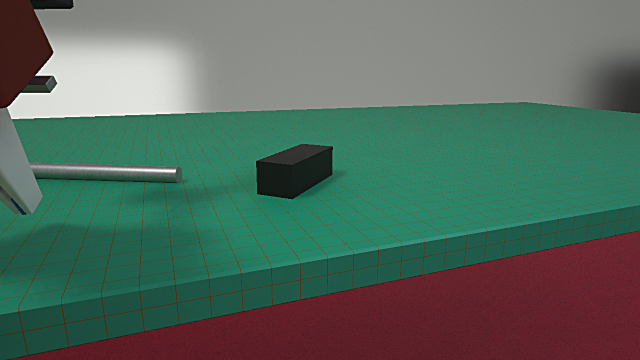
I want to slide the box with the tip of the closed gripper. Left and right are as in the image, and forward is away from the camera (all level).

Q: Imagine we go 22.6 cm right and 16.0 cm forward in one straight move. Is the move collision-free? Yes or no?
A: No
